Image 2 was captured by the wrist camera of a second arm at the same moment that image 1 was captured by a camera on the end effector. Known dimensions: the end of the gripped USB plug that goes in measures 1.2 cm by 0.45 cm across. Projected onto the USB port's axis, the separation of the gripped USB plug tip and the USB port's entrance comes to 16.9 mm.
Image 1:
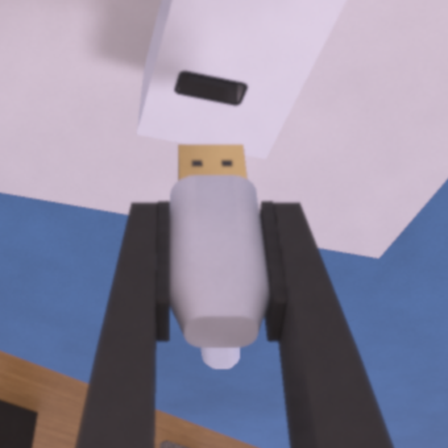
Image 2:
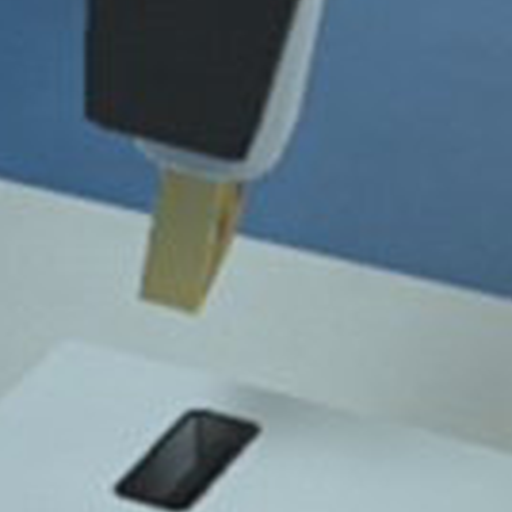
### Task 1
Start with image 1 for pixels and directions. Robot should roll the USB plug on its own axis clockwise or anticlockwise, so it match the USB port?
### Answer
clockwise

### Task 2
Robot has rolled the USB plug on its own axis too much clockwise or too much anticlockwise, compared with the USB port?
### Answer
anticlockwise

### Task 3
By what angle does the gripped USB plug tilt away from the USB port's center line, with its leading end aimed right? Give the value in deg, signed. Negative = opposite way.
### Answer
-3

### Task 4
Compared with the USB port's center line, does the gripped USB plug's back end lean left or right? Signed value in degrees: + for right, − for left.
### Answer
3

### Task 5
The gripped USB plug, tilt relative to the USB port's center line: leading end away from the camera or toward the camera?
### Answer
away

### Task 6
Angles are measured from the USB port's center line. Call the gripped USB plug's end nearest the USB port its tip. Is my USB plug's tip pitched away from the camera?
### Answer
Yes.
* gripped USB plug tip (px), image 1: [210, 152]
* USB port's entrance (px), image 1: [210, 88]
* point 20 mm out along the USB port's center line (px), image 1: [208, 165]
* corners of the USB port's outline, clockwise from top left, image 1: [182, 72], [245, 85], [237, 103], [177, 91]
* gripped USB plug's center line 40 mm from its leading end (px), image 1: [220, 326]
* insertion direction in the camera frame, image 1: [0.05, -0.82, 0.57]
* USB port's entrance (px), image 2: [188, 459]
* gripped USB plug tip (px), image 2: [187, 265]
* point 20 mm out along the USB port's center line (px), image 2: [188, 226]
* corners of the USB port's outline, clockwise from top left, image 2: [195, 412], [254, 428], [180, 509], [119, 491]
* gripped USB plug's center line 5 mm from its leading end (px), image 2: [198, 208]
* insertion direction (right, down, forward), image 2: [0.02, 0.87, 0.50]
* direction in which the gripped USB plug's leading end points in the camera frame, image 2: [-0.13, 0.81, 0.58]
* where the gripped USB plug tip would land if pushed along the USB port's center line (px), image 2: [187, 461]
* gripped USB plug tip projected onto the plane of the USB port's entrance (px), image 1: [212, 88]

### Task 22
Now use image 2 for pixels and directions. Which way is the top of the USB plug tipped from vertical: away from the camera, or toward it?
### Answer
toward

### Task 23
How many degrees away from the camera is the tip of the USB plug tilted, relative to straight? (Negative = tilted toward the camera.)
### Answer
5°
